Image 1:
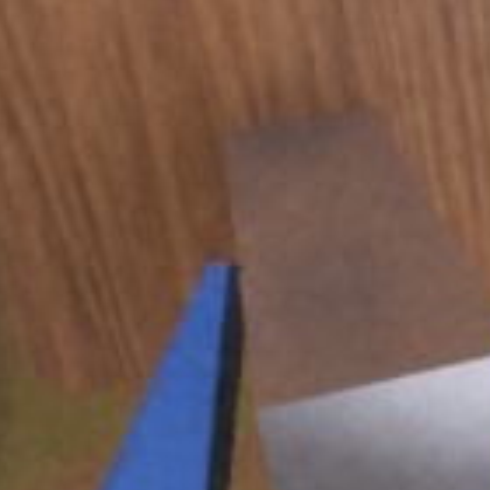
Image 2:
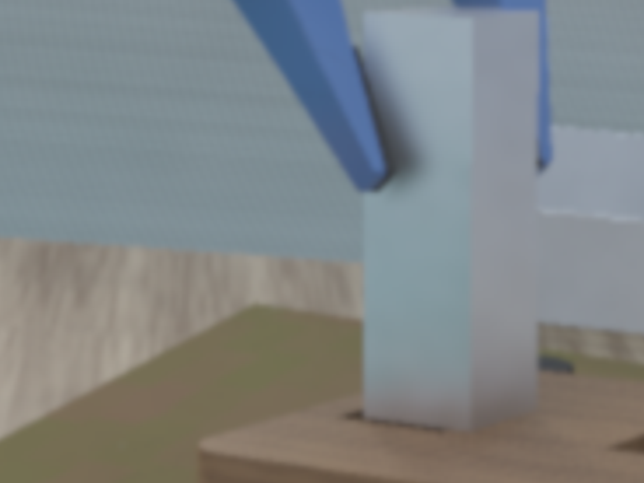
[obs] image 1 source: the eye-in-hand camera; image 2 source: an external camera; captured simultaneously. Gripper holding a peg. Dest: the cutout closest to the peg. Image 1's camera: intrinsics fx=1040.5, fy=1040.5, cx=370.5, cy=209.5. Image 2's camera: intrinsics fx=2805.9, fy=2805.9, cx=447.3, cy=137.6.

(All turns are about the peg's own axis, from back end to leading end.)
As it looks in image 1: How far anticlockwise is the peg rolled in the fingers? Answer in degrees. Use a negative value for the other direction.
+26
